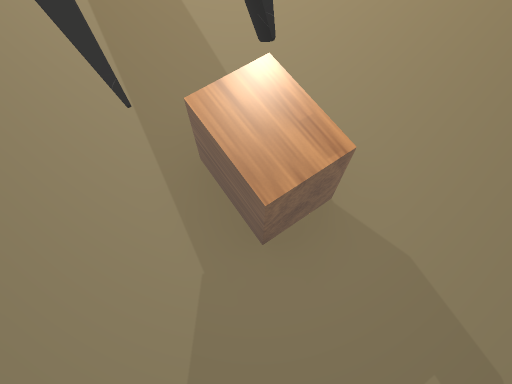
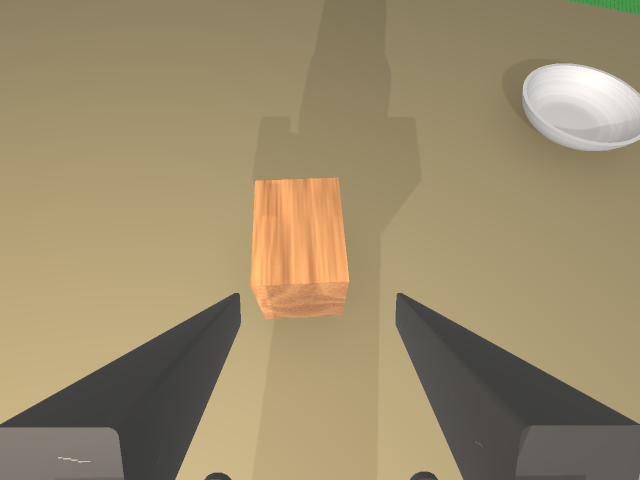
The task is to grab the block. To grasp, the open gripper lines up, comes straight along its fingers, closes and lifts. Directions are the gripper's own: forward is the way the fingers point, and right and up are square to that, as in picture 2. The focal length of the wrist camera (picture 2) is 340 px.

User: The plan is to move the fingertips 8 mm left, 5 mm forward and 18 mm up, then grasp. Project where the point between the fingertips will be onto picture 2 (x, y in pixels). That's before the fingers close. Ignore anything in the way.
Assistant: (300, 266)

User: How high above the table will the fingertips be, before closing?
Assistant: 59 mm

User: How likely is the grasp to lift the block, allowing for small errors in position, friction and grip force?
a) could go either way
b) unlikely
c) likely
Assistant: a
